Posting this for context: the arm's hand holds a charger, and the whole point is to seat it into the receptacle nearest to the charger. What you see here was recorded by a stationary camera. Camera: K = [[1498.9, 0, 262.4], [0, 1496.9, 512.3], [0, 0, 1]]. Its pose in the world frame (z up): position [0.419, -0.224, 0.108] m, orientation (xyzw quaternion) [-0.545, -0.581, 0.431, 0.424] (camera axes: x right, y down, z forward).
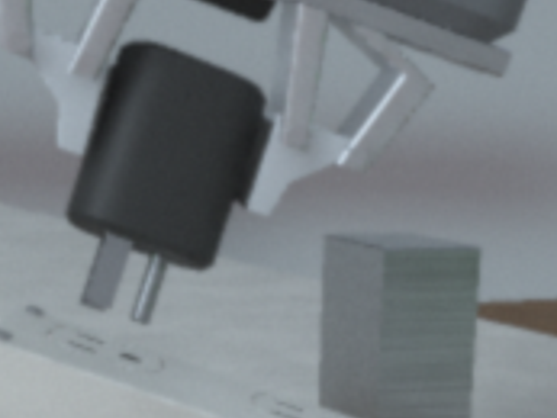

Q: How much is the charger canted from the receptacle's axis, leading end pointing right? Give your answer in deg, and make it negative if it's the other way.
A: -1

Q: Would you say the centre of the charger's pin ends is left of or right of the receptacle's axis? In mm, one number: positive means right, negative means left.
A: -1

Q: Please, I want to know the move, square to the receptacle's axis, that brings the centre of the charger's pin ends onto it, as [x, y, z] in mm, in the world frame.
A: [-2.3, 0.3, -0.1]

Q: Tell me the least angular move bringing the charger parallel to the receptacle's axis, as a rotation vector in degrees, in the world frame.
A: [0, 14, -4]

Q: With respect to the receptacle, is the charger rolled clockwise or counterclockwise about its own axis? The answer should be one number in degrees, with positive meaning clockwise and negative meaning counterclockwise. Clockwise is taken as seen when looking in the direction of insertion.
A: -12

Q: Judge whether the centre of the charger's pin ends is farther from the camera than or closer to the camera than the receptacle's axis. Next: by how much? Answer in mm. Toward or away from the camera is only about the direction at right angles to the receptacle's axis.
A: Hard to tell from this view: probably between 14 mm closer and 2 mm farther. I'd look again from closer, or from another side.

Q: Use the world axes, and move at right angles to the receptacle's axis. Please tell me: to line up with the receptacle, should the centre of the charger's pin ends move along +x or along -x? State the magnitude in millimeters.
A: Unclear from this view: somewhere between 10 mm -x and 5 mm +x. A closer look or another angle would help.

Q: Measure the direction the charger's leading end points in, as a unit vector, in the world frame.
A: [0.26, -0.28, -0.92]

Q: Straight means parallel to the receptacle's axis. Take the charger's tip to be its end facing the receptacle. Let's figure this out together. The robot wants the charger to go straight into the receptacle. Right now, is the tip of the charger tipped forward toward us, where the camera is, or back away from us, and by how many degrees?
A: Forward toward us, 15 degrees.

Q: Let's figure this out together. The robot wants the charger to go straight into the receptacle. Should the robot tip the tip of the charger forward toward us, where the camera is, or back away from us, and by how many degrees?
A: Back away from us, 15 degrees.
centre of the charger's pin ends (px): [115, 314]
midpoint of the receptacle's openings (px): [106, 349]
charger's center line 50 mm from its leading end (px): [181, 112]
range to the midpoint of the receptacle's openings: 36.2 cm
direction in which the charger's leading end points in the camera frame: [-0.31, 0.95, 0.01]
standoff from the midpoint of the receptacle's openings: 9 mm
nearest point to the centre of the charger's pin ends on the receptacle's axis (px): [117, 313]
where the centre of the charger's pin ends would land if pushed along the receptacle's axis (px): [104, 350]
